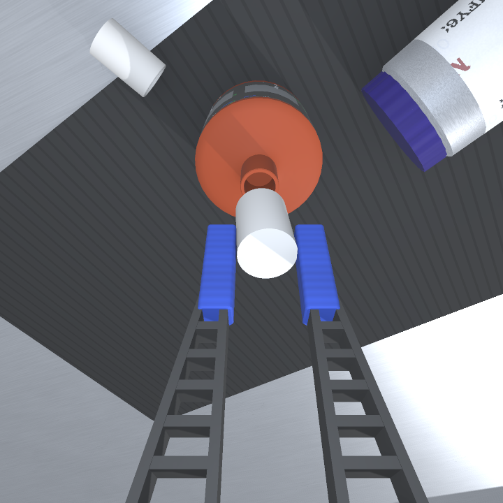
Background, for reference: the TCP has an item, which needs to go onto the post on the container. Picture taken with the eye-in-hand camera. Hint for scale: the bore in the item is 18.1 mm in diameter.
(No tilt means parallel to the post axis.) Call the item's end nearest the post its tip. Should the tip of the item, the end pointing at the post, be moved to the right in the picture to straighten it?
Yes
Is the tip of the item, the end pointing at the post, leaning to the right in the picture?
No
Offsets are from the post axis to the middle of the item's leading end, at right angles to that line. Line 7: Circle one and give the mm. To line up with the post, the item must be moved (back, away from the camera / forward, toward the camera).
Forward, toward the camera, 2.5 mm
